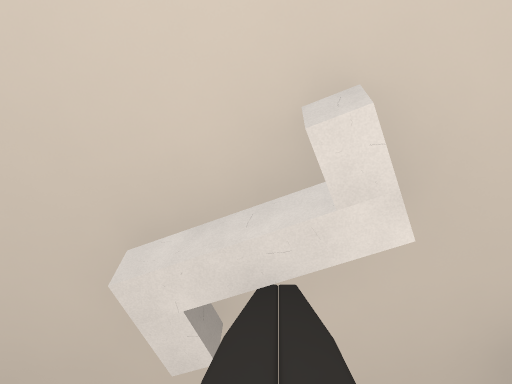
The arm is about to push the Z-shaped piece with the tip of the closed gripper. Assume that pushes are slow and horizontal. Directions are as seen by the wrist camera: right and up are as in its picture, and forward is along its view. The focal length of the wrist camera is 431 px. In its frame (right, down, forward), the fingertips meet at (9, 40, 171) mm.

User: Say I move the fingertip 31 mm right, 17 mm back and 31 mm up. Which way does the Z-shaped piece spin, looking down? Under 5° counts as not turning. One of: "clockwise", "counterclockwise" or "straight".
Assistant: counterclockwise
